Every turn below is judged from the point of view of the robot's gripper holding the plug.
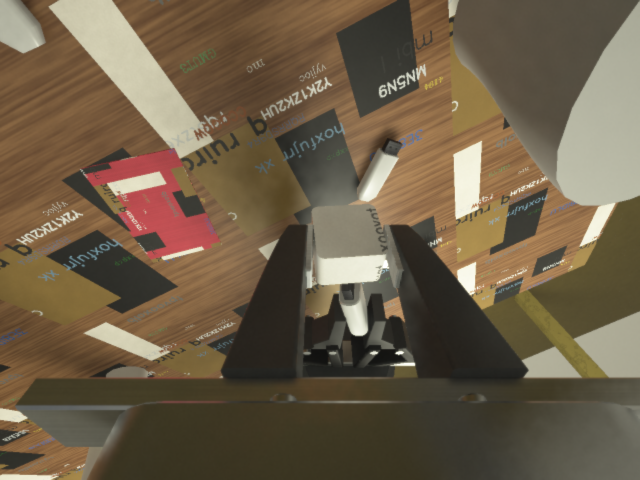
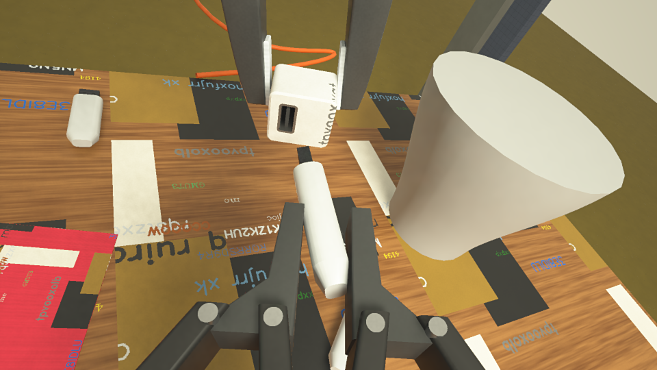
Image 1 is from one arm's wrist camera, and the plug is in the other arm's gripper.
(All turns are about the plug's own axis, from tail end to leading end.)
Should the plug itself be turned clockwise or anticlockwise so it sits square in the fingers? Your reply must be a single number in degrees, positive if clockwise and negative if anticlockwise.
7
